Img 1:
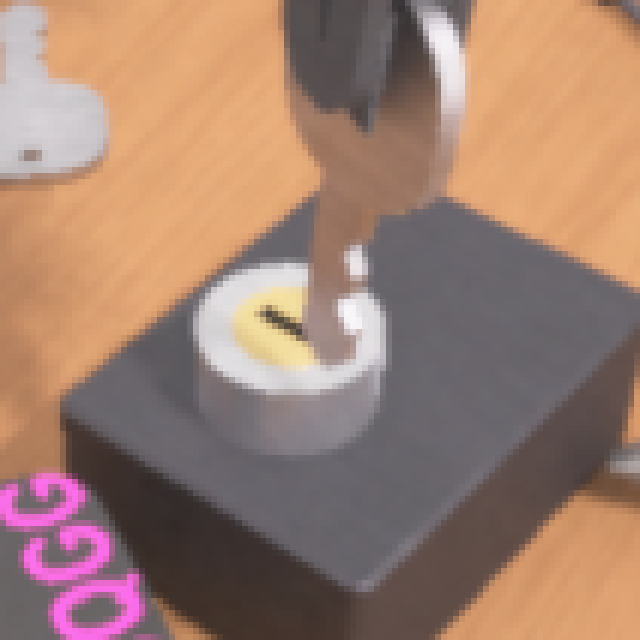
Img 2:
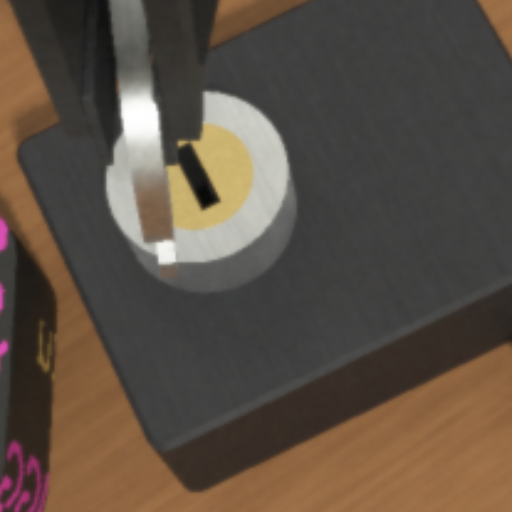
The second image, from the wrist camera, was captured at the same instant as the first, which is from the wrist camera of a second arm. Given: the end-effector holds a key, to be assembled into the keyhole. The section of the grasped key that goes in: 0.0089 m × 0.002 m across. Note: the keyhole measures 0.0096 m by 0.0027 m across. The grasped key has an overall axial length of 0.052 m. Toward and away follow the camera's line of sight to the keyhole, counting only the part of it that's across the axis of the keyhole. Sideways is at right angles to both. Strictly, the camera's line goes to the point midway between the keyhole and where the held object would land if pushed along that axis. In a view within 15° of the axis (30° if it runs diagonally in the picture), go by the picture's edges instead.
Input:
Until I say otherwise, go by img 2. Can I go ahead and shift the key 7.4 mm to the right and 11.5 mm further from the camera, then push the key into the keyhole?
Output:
No. Swing the key's top 7 degrees to the left, pivoting on its leading end. Roll it 18 degrees anticlockwise, as seen from its top. Then make that move, and guide it straight in.

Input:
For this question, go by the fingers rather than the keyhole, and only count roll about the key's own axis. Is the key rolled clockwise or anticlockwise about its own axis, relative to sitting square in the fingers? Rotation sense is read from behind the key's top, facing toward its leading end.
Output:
anticlockwise
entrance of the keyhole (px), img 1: [290, 326]
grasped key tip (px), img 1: [326, 361]
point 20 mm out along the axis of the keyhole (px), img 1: [295, 206]
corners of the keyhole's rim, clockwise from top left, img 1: [253, 315], [266, 304], [327, 337], [313, 349]
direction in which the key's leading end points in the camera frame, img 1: [-0.03, 0.76, 0.65]
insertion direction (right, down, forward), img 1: [0.05, 0.70, 0.71]
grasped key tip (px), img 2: [168, 256]
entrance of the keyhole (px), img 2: [196, 176]
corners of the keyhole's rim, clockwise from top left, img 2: [171, 150], [190, 141], [221, 202], [202, 211]
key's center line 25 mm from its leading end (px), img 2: [152, 162]
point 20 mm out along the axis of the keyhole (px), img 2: [169, 106]
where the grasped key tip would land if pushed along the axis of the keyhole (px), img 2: [177, 275]
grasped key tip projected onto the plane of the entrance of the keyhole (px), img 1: [323, 400]

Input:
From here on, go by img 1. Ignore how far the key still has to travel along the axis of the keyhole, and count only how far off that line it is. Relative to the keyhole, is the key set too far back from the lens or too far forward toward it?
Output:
Too far forward toward the lens, 12.9 mm.
